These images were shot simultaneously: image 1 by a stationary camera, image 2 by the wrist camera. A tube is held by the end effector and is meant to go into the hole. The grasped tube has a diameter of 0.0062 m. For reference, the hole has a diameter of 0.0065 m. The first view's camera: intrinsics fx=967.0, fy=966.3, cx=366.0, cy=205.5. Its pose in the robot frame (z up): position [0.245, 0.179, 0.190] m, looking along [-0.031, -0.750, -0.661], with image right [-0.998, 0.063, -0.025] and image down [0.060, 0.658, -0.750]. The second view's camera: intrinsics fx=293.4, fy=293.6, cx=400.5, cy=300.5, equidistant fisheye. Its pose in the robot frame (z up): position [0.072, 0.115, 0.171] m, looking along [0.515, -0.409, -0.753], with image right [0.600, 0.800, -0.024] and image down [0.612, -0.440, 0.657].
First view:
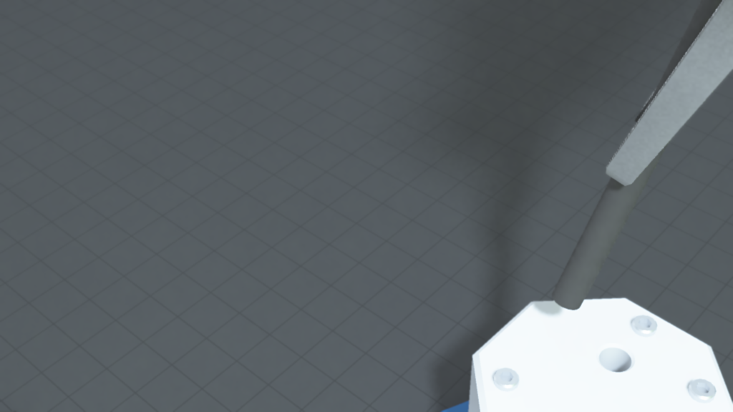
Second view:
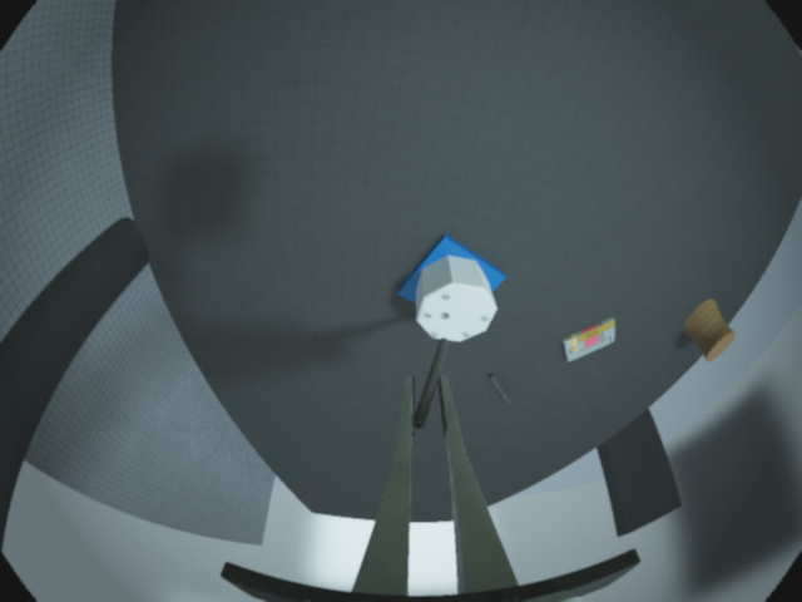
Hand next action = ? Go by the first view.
Tilt the tube's rear end 14° left and 13° toward the camera, pivoting on its tip. Move the tube 11.5 mm right and 2.9 mm toward the camera. Then slide it straight in.
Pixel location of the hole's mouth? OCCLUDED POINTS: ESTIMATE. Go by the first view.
(615, 357)
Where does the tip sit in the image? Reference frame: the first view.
(566, 299)
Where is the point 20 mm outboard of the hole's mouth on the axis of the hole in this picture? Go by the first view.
(631, 288)
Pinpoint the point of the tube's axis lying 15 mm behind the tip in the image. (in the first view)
(596, 241)
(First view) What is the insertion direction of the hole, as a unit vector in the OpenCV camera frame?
[0.02, 0.75, 0.66]
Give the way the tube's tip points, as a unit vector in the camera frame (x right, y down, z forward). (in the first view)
[-0.28, 0.80, 0.53]
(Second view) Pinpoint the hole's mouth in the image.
(444, 316)
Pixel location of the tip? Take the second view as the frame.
(444, 341)
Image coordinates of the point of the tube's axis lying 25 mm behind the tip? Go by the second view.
(436, 366)
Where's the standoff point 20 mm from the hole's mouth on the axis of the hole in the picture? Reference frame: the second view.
(447, 340)
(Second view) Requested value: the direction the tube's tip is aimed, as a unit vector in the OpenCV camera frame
[0.29, -0.48, 0.83]
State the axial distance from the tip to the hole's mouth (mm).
10.6 mm
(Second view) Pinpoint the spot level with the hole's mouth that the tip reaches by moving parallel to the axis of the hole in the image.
(443, 329)
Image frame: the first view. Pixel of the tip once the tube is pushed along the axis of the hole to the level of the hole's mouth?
(560, 334)
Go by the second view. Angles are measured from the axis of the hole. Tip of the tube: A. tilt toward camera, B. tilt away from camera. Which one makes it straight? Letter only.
A
